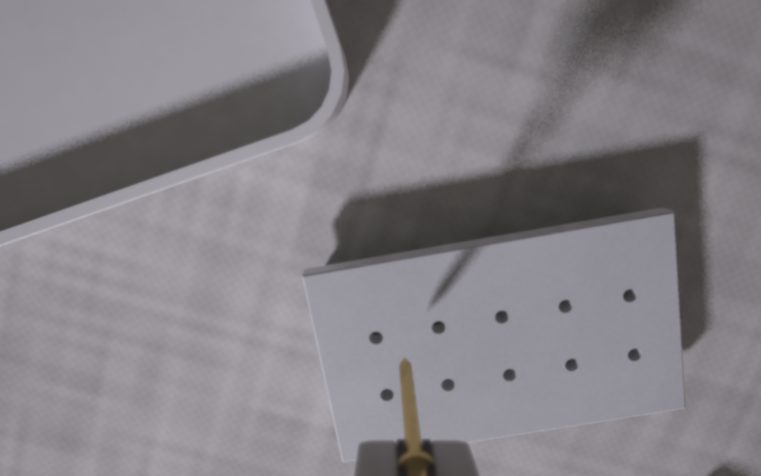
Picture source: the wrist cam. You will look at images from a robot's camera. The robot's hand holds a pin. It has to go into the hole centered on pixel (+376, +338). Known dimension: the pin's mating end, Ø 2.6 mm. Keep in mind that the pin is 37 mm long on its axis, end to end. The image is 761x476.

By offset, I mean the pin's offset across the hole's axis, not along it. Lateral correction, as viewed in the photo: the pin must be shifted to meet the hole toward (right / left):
Left
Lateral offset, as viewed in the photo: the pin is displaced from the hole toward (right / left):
Right
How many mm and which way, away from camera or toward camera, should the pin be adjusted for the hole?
2 mm toward the camera.
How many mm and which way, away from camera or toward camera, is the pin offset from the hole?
2 mm away from the camera.
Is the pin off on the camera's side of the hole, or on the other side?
the other side
